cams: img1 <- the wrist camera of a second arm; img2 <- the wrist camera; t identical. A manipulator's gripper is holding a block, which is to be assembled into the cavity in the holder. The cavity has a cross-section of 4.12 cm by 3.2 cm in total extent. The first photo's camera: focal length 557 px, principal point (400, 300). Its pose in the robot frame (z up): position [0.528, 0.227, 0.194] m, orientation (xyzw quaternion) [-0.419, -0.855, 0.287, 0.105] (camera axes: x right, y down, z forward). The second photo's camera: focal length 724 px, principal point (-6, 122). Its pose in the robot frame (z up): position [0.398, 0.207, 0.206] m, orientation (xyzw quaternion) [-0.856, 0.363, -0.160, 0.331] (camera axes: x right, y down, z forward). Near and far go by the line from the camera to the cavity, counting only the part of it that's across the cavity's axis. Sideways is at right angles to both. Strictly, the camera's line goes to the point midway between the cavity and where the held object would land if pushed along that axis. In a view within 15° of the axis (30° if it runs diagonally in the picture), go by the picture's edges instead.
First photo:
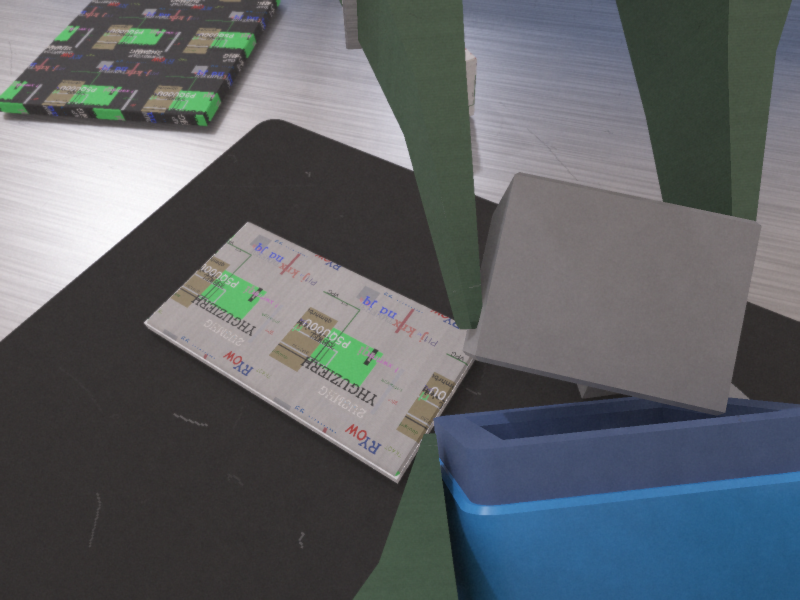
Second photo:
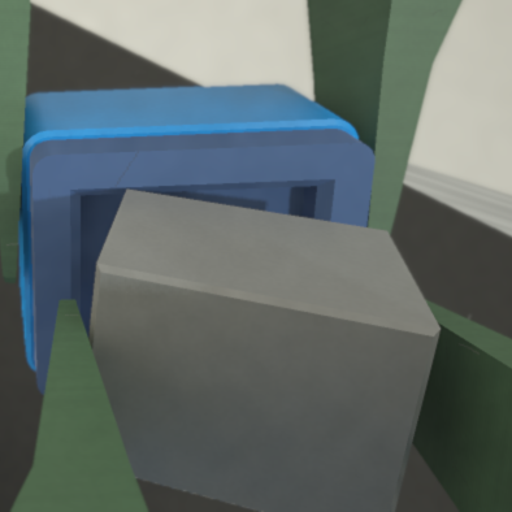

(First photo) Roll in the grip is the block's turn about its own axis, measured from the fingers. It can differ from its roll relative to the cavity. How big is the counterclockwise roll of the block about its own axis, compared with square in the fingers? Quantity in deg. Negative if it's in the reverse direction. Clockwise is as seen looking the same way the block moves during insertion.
-6

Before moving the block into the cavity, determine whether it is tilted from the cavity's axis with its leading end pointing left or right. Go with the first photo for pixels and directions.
left

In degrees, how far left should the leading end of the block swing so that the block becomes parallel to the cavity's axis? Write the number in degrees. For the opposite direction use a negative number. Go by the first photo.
-18

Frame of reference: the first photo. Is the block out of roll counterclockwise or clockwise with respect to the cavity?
clockwise

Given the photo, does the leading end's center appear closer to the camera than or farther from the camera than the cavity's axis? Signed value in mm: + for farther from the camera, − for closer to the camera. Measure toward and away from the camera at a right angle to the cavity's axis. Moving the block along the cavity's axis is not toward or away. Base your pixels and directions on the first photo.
-2.5

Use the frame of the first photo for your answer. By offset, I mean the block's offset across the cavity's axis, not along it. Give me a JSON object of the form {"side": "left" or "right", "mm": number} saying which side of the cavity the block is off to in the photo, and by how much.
{"side": "left", "mm": 4.0}

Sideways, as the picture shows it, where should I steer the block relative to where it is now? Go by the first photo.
Further right
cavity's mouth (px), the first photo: (598, 414)
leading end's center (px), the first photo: (572, 380)
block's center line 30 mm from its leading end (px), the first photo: (604, 225)
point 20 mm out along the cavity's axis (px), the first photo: (585, 308)
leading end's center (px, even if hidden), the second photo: (236, 292)
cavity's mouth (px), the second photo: (197, 278)
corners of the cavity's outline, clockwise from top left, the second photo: (82, 200), (322, 190), (305, 350), (82, 359)
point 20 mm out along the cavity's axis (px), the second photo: (235, 345)
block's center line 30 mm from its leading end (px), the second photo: (239, 396)
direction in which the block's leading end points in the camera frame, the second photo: [0.30, -0.23, 0.93]
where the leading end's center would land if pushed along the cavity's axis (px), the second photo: (223, 272)
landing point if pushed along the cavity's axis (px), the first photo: (576, 417)
